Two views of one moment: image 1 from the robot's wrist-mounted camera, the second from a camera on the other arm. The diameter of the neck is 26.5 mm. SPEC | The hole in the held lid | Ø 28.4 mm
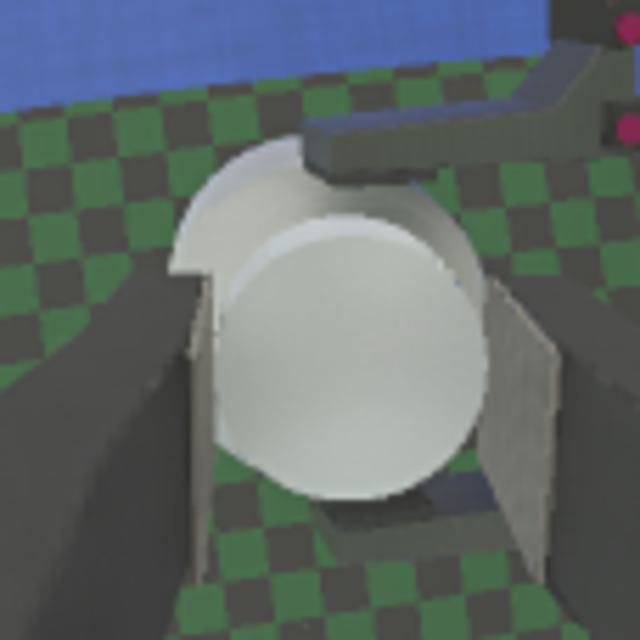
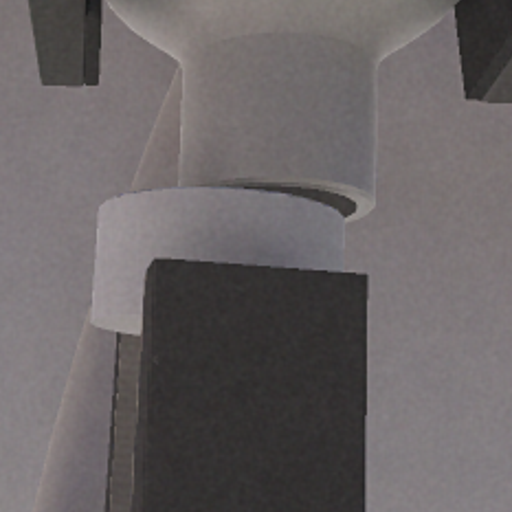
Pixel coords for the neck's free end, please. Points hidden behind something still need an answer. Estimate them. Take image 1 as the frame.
[345, 390]
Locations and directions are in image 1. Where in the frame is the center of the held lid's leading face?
[343, 340]
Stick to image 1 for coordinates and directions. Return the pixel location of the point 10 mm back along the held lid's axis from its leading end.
[348, 360]
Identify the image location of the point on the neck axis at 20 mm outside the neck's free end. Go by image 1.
[359, 440]
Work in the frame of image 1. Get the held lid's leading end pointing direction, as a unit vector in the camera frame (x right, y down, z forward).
[0.00, -0.28, 0.96]
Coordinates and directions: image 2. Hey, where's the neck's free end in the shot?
[275, 207]
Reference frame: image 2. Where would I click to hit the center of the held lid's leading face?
[220, 216]
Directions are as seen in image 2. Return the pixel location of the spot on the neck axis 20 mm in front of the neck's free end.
[271, 354]
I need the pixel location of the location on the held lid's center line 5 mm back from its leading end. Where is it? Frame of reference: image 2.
[218, 252]
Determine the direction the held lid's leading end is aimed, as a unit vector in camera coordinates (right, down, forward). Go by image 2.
[0.06, -0.99, 0.15]
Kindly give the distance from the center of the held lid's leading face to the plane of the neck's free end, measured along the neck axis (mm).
1.6
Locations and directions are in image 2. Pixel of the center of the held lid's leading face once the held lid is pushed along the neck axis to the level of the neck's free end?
[220, 205]
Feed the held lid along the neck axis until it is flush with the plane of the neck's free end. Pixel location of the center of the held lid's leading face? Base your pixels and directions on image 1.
[342, 336]
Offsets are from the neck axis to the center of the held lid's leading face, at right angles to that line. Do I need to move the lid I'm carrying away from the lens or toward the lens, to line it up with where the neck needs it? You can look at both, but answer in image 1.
I need to move it away from the lens.
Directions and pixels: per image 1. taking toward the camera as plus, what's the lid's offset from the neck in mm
+7.2 mm
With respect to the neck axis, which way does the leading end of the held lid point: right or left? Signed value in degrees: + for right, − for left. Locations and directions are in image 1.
1
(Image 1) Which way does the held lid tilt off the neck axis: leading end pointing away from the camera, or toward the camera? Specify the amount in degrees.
1° away
